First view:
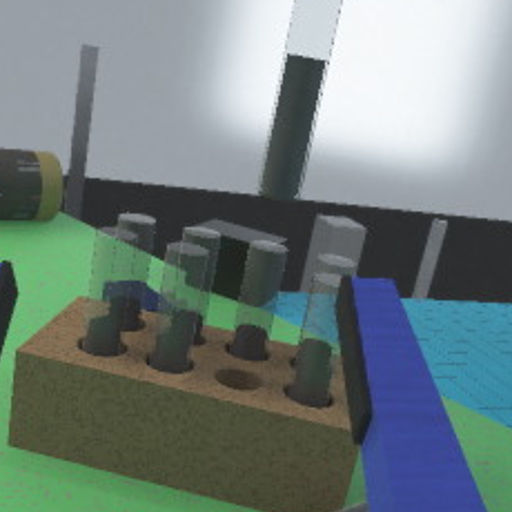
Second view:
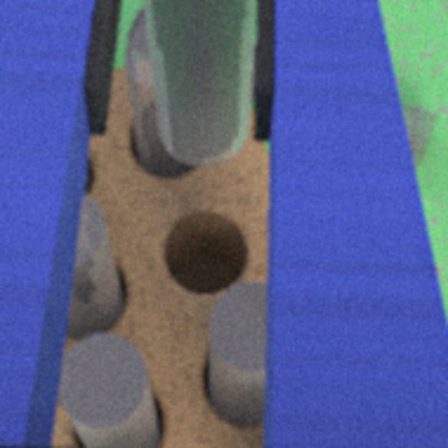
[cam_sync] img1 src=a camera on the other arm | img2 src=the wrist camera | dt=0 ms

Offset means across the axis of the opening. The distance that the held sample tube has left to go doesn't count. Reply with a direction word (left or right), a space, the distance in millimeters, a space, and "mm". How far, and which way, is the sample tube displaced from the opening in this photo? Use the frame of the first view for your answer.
right 1 mm

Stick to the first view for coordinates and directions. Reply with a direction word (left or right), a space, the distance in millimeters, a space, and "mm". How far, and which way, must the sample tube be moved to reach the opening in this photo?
left 1 mm

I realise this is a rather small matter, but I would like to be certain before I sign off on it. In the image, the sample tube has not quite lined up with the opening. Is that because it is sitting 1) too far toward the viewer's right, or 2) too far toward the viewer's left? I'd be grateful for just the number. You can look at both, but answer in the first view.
1
